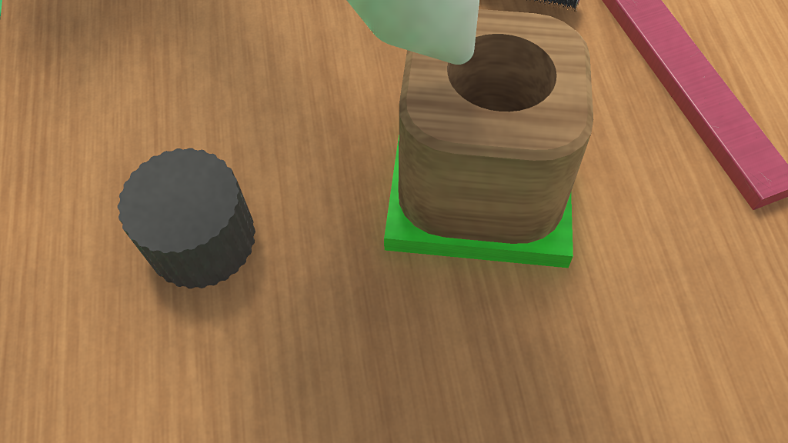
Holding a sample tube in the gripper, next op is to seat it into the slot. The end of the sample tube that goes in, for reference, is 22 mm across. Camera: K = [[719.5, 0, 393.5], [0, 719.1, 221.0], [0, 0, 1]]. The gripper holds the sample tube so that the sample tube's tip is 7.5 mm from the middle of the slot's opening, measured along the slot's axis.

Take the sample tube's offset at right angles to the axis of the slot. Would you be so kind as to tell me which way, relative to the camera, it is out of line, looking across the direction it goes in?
Toward the camera
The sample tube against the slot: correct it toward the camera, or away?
away
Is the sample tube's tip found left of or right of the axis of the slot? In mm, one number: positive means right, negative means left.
-9
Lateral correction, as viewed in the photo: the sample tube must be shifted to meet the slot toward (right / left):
Right
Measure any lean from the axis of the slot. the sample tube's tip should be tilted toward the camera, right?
yes
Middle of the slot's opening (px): x=501, y=71
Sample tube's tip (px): x=460, y=52
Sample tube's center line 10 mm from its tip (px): x=442, y=23
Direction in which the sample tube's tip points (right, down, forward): [0.42, 0.33, 0.84]
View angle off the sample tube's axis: 39°
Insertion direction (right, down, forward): [0.00, 0.56, 0.83]
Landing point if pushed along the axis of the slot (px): x=458, y=79
